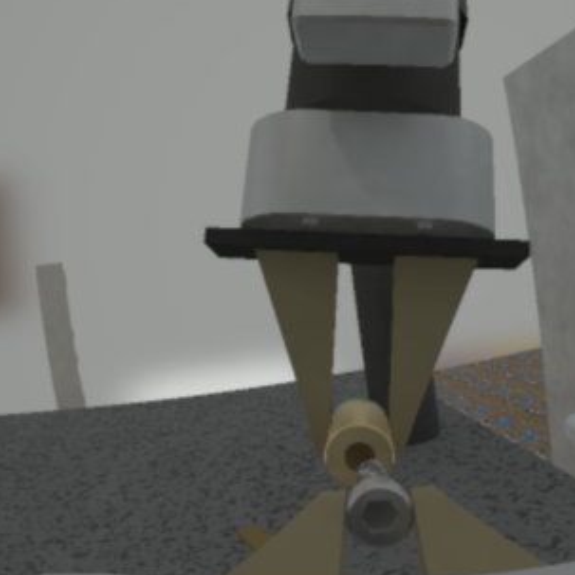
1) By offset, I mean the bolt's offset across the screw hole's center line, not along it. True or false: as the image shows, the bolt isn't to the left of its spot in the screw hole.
True

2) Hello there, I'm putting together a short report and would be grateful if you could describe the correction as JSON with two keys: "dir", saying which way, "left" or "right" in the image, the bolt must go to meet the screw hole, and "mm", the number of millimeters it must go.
{"dir": "left", "mm": 3}

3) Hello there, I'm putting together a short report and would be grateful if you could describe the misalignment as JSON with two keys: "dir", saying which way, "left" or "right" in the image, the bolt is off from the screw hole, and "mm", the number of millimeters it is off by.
{"dir": "right", "mm": 3}

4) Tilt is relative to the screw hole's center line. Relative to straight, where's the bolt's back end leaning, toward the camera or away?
It's leaning toward the camera.

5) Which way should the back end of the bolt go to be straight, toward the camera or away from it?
Away from the camera, by 9°.

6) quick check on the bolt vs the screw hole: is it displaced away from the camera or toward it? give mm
away from the camera, 3 mm

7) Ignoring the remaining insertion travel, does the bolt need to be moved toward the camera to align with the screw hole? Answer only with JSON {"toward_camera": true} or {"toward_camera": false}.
{"toward_camera": true}
